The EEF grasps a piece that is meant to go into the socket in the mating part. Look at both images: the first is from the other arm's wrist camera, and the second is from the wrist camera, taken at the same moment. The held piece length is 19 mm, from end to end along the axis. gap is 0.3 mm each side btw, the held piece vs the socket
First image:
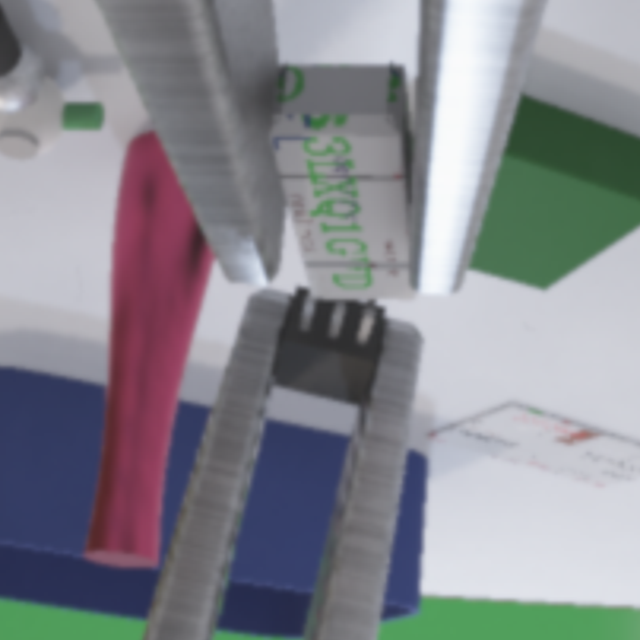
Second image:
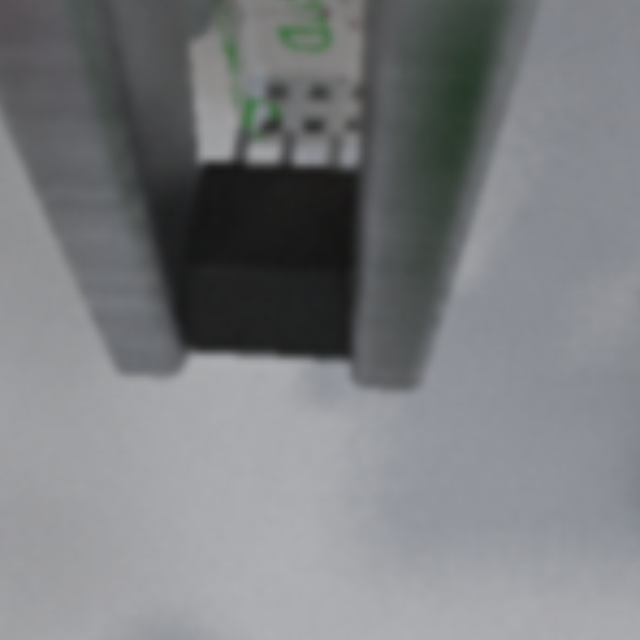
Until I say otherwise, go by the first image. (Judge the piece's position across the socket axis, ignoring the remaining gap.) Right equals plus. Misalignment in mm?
-3.1 mm
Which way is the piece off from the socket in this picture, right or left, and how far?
Left, 3.1 mm
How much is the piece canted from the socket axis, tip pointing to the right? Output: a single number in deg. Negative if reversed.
14
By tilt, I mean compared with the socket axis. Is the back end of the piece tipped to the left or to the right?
left
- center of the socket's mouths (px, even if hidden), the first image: [366, 268]
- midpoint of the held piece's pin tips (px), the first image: [343, 294]
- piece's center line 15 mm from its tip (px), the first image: [326, 355]
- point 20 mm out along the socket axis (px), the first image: [378, 344]
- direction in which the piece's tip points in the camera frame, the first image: [0.17, -0.36, -0.92]
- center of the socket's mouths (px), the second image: [317, 111]
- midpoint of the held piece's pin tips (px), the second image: [289, 154]
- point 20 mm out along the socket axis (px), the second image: [360, 289]
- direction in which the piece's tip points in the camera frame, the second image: [0.05, -0.83, 0.56]
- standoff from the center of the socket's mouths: 5.6 mm
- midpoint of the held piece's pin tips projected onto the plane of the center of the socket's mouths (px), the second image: [279, 108]
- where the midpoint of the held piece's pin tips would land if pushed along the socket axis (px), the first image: [338, 270]
